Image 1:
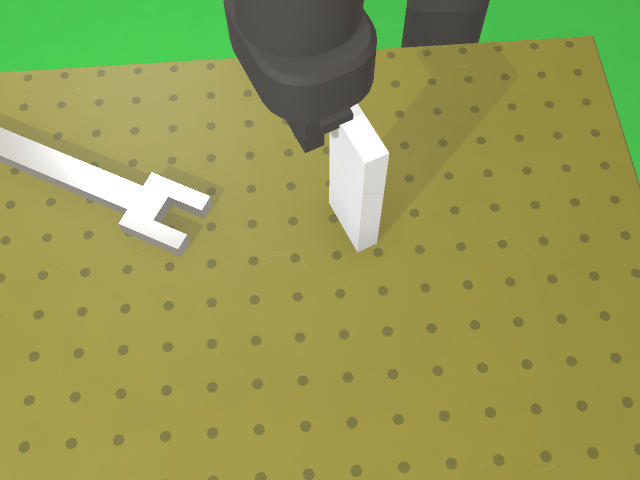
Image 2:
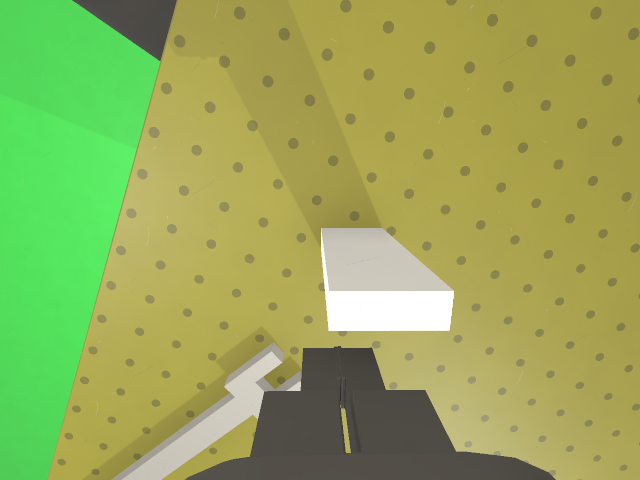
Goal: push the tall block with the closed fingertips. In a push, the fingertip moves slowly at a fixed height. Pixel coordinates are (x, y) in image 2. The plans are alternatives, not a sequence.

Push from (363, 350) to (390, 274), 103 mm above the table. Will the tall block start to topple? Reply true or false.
true

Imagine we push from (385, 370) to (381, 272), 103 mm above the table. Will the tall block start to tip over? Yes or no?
Yes
